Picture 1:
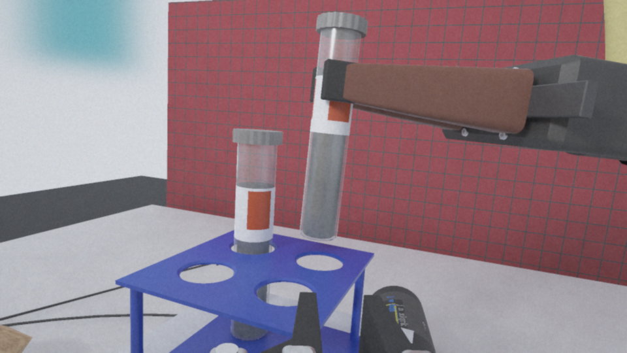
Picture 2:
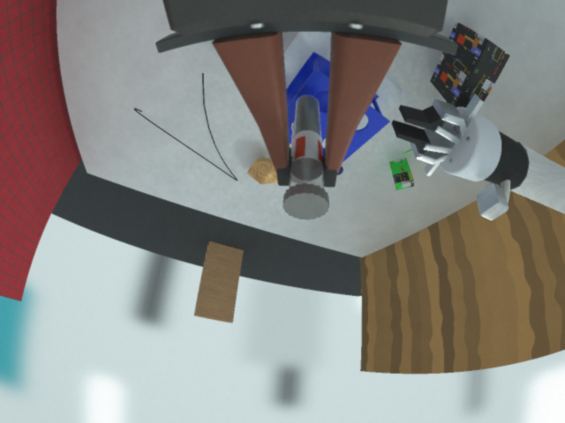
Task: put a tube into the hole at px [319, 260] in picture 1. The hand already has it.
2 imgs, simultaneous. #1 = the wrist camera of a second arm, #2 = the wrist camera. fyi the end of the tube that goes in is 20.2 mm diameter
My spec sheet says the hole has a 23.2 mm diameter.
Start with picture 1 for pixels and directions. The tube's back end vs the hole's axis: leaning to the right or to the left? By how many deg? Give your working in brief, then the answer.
Tip at x=318, y=235
50 mm back along its center line: x=328, y=143
If it were straight, that would be at x=324, y=142
The difference has a component of 3.8 px to the right
At about 1.93 px/mm, that's 3.8 / 1.93 = 2.0 mm
Its back end leans asin(2.0 / 50) = 2° that way, so its tip points to the left
Final answer: 2 degrees right
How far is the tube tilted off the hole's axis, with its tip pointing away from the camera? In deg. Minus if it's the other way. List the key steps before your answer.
If it were straight, the tube would be seen about 73° from end-on
It's seen about 73° from end-on
Its back end leans 73 - 73 = 0°
Final answer: 0
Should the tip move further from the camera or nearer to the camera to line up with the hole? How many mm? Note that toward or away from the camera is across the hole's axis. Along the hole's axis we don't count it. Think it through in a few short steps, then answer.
Picture 1: tip at x=318, y=235, hole at x=319, y=260
Picture 2: tip at x=307, y=103, hole at x=325, y=101
Let g be the gap along the axis, d the offset away from picture 1's camera, and s the offset to the right in picture 1
s ≈ -1.9 mm
In picture 1 it looks 12.8 mm out along the axis: 0.93 g + 0.36 d = 12.8
In picture 2 it looks -15.8 mm across the axis (right is positive): -0.93 d + 0.37 s = -15.8
Solving: g = 7.5 mm, d = 16.2 mm
Final answer: 16.2 mm nearer
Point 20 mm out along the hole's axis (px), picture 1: x=322, y=221
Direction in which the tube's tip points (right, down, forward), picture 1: [-0.11, 0.98, 0.14]
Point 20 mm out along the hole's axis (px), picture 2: x=326, y=113
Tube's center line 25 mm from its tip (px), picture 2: x=307, y=118
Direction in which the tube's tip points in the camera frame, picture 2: [0.08, -0.83, 0.55]
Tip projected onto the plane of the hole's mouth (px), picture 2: x=307, y=99
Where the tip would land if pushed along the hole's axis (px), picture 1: x=317, y=249
